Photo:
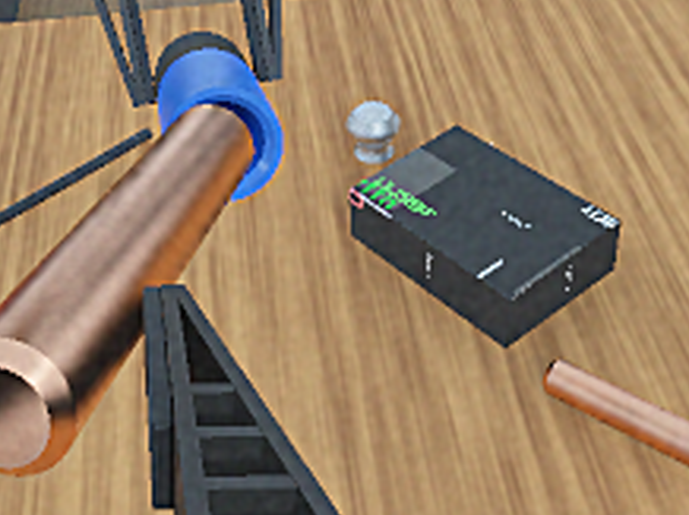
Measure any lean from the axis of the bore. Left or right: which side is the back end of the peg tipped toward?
Left
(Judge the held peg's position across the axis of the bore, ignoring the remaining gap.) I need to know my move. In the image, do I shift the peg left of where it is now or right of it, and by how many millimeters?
Right of it, 1.8 mm
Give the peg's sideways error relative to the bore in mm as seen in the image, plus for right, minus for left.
-1.8 mm
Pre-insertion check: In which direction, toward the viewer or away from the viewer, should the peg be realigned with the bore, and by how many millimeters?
Away from the viewer, 3.6 mm
